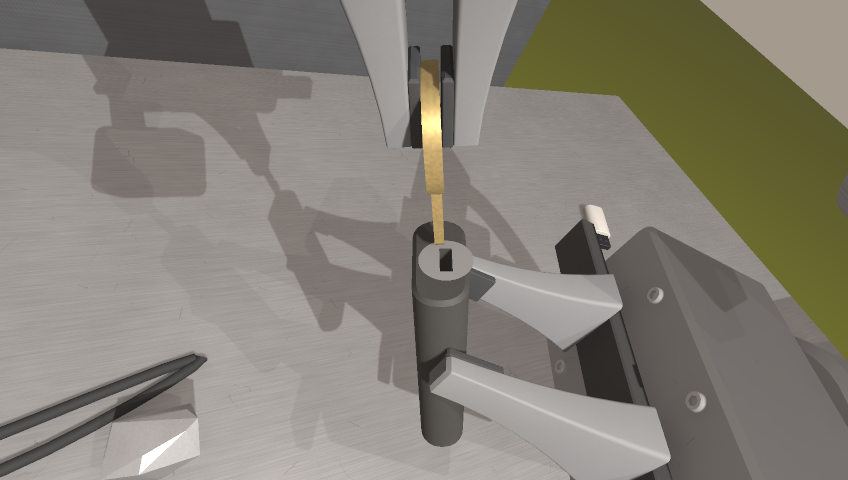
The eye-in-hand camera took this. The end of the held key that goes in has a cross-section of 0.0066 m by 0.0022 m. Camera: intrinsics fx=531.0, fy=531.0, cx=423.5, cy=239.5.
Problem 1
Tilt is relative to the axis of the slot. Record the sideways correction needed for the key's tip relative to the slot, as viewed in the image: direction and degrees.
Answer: Left, 2°
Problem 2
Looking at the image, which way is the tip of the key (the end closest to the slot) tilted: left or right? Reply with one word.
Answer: right
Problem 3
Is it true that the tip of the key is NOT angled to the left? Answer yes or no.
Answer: yes
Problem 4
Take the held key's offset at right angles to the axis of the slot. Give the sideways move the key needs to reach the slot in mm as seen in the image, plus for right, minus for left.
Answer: +1 mm
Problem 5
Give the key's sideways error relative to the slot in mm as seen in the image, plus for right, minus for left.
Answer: -1 mm
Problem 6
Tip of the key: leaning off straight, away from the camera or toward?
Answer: Away
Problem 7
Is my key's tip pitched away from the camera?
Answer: Yes.
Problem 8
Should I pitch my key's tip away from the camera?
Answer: No.
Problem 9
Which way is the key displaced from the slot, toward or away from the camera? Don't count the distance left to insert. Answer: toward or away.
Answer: away
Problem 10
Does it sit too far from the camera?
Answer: Yes.
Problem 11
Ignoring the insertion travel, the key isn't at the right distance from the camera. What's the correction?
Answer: Bring it closer to the camera.
